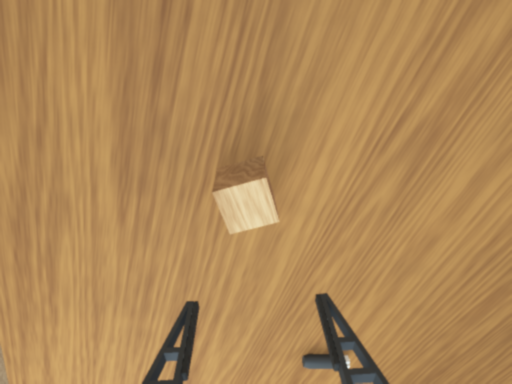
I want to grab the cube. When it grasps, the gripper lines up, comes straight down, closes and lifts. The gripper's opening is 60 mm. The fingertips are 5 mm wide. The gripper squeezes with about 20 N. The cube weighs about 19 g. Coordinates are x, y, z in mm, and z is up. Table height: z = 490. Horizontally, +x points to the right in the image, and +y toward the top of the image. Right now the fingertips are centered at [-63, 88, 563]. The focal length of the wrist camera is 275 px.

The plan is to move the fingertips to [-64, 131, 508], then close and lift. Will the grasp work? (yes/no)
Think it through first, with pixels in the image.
Open fingertips: [202, 180] and [300, 175]
Their height above the table: 18 mm
Way in: clear.
The fingers overlap it by 14 mm from their tips.
Width at the pads: 32 mm
Once gripped, the pads press on it about 5° from head-on.
Weight: about 19 g
Center of mass: [246, 194], 14 mm horizontally from the middle of where it's gripped
The pads can hold that.
Answer: yes
